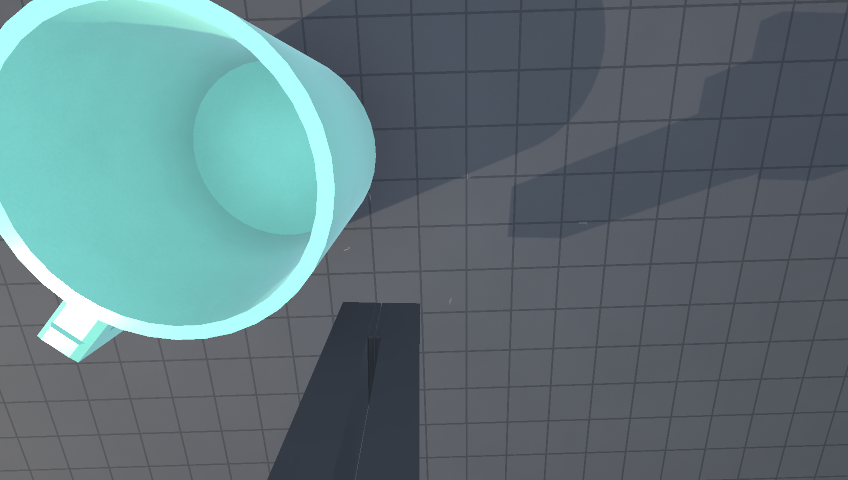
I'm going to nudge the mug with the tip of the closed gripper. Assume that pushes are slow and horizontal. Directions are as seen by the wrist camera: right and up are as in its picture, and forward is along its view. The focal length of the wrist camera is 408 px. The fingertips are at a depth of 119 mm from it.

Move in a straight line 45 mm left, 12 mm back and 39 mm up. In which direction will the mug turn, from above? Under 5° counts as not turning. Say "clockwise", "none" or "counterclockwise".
none
